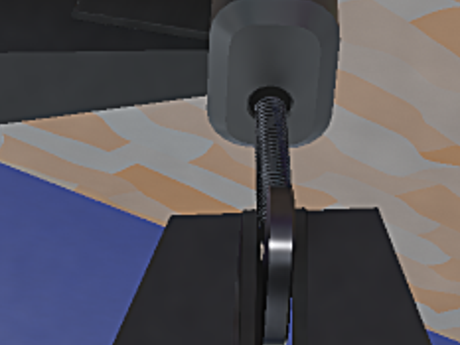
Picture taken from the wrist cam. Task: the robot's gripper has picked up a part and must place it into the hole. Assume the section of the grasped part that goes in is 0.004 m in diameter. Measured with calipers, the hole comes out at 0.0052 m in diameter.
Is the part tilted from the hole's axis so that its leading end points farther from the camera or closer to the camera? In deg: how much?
Farther, 8°
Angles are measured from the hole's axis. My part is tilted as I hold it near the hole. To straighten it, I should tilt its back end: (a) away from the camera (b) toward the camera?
a
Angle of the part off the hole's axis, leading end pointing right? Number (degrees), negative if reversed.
-1
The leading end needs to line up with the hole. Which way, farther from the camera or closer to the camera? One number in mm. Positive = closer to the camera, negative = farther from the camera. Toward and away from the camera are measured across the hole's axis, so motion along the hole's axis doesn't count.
0.3
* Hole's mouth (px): [270, 105]
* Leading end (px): [270, 109]
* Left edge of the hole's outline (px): [249, 105]
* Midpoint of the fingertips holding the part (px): [276, 237]
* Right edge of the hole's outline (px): [291, 105]
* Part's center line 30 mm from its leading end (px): [276, 252]
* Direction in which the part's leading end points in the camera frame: [-0.05, -0.44, 0.90]
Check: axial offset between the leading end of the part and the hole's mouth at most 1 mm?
Yes
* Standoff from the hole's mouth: 0.4 mm
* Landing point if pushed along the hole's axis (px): [270, 107]
